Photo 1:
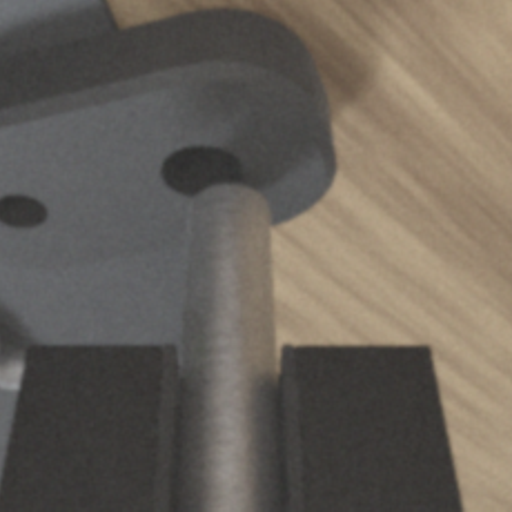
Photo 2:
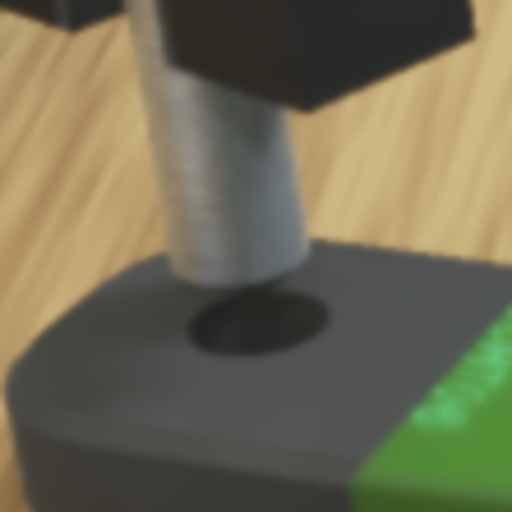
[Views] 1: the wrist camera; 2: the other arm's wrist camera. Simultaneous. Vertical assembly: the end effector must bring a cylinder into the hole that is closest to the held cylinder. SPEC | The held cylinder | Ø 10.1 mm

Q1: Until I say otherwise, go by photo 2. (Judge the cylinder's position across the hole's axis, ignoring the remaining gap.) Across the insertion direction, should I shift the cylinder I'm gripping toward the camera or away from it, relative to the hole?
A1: I should shift it toward the camera.
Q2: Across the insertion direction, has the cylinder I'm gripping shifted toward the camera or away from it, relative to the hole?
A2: It has shifted away from the camera.
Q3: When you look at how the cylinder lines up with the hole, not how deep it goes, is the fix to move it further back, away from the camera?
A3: No
